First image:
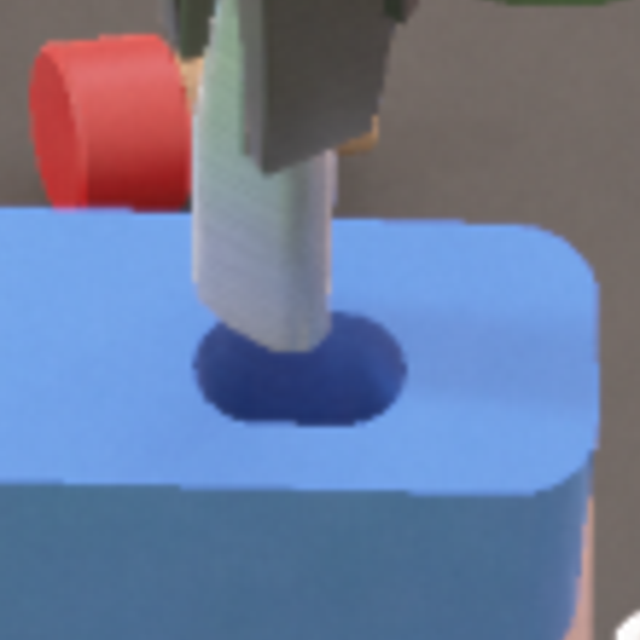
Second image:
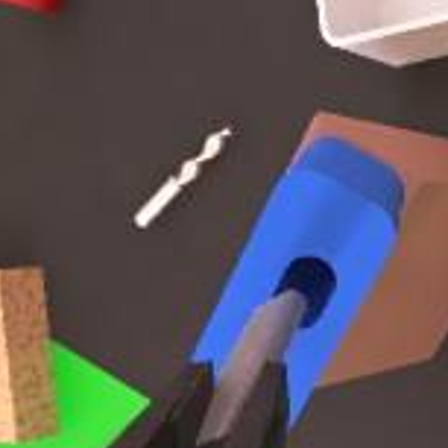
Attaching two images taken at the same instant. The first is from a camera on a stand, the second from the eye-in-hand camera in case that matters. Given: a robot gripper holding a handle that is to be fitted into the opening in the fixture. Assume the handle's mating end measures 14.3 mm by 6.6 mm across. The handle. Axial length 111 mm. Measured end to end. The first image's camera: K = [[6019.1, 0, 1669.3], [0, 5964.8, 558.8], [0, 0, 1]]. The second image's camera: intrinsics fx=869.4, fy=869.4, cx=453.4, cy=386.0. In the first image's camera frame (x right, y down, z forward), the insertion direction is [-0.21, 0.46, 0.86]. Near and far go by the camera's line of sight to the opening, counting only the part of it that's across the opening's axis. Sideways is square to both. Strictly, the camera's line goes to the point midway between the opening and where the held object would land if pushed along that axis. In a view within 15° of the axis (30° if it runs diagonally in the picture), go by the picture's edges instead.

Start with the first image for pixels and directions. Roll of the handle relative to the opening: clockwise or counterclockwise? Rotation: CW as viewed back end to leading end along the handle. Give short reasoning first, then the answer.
Across its leading end, its midline runs from (224, 303) to (298, 344)
Matched to the opening, that would run from (217, 322) to (305, 325)
So it's rolled about 31° clockwise
So: clockwise
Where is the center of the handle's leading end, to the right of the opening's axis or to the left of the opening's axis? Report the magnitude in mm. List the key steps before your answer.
Leading end at (261, 323), opening at (300, 368)
Gap along the axis ≈ 3.0 mm
Pushed straight in, it lands at (261, 338)
Its miss has a component of 40.0 px left
Scale that way ≈ 10.24 px/mm
Offset = 40.0 / 10.24 = 3.9 mm
So: 3.9 mm left
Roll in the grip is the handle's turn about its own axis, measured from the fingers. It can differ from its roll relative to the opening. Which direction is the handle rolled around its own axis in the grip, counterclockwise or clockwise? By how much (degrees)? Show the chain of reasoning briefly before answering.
Across its leading end, its midline runs from (224, 303) to (298, 344)
Square in the fingers, that would run from (240, 291) to (282, 356)
So it's rolled about 29° counterclockwise
So: 29° counterclockwise
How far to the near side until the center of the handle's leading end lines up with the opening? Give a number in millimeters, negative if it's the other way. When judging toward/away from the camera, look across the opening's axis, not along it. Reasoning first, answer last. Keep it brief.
The first image: leading end at (261, 323), opening at (300, 368)
The second image: leading end at (283, 303), opening at (303, 293)
Let g be the gap along the axis, d the offset away from the first image's camera, and s the offset to the right in the first image
s ≈ -3.9 mm
In the first image it looks 4.3 mm out along the axis: 0.48 g + 0.87 d + 0.01 s = 4.3
In the second image it looks -3.5 mm across the axis (right is positive): -1.0 d + 0.04 s = -3.5
Solving: g = 3.0 mm, d = 3.3 mm
So: 3.3
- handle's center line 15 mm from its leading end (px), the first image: (262, 249)
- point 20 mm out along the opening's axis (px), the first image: (302, 269)
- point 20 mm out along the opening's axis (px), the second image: (289, 323)
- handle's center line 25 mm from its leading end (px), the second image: (262, 344)
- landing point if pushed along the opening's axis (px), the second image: (285, 299)
